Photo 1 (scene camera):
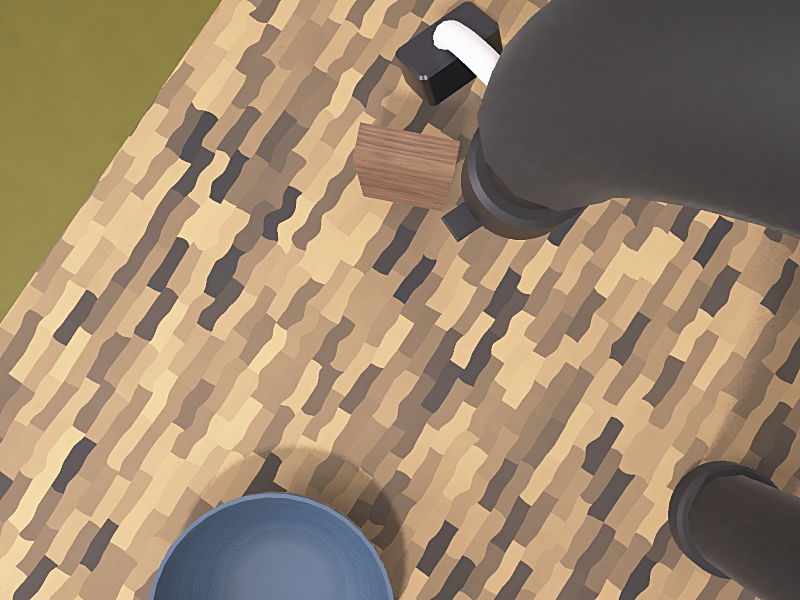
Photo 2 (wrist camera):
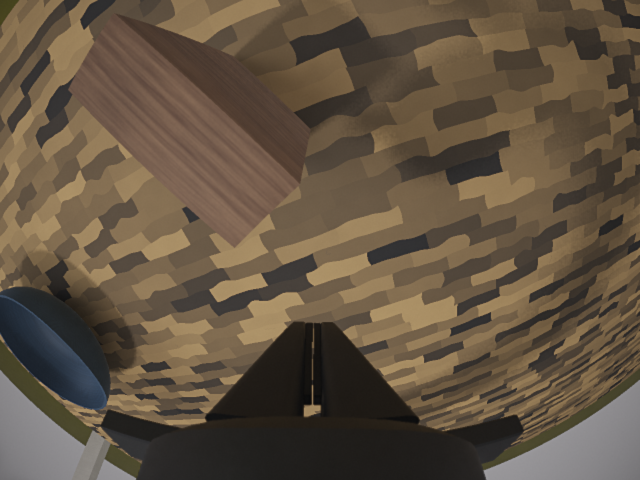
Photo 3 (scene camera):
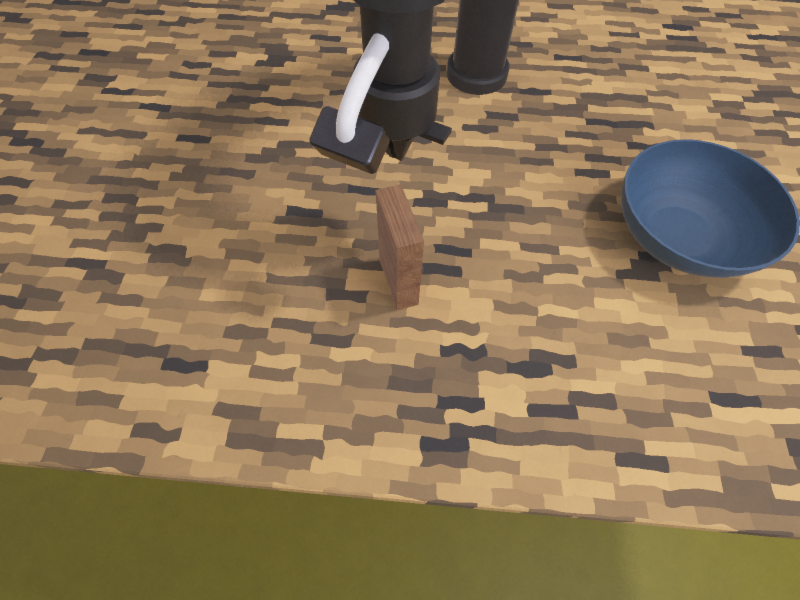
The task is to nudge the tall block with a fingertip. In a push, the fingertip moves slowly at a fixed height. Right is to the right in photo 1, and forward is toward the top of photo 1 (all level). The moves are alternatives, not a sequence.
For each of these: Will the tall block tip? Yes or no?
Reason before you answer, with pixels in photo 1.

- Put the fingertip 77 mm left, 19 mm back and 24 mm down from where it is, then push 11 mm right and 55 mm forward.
Center of mass: (405, 172)
Path: (390, 234) to (405, 157)
The push is 91 mm up, and the edge of the base is 12 mm past the center of mass.
Tipping takes table friction over about 0.1, and most tables have more.
Answer: Yes

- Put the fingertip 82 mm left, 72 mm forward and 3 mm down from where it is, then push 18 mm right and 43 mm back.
Center of mass: (405, 172)
Path: (382, 94) to (409, 157)
The push is 112 mm up, and the edge of the base is 14 mm past the center of mass.
Tipping takes table friction over about 0.1, and most tables have more.
Answer: Yes
